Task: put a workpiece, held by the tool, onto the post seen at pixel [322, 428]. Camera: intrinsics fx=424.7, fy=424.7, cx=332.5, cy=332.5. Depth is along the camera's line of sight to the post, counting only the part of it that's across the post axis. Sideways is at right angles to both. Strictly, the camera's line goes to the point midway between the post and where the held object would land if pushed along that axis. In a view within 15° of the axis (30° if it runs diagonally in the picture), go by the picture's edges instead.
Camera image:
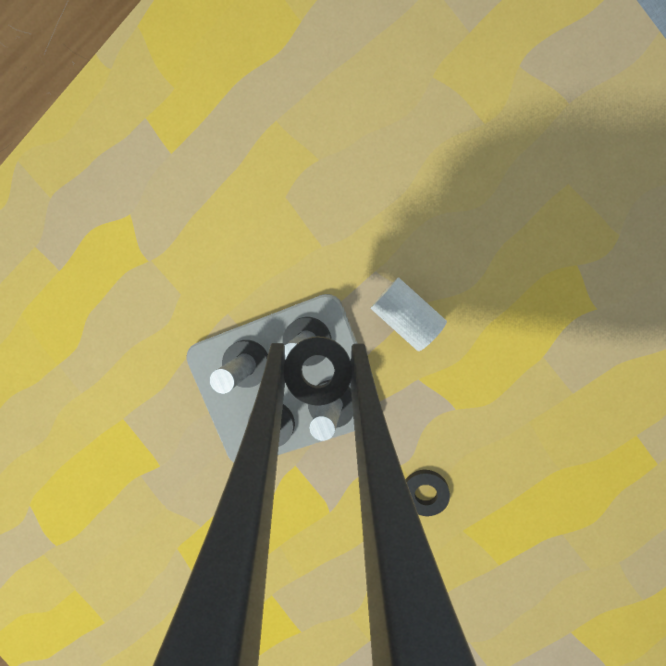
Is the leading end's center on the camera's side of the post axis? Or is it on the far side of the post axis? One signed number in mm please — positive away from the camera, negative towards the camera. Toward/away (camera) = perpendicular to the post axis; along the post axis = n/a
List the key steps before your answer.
Leading end at (318, 369), post at (322, 428)
Gap along the axis ≈ 22.2 mm
Pushed straight on, it lands at (328, 354)
Its miss has a component of 68.9 px towards the camera
Scale that way ≈ 2.49 px/mm
Offset = 68.9 / 2.49 = 27.7 mm
Answer: -27.7
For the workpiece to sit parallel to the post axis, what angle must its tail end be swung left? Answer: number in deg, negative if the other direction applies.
4
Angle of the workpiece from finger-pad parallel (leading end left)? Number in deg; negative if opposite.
-2
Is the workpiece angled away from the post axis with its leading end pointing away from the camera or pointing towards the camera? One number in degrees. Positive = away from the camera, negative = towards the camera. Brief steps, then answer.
If it were straight, the workpiece would be seen about 18° from end-on
It's seen about 9° from end-on
Its tail end leans 18 - 9 = 9° towards the camera, so its leading end points away from the camera
Answer: 9
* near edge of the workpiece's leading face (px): (332, 339)
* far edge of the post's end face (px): (316, 439)
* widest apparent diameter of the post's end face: 25 px
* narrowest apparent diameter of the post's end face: 24 px
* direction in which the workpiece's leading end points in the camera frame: [0.00, -0.07, 1.00]
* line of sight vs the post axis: 24°
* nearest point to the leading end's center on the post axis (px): (311, 454)
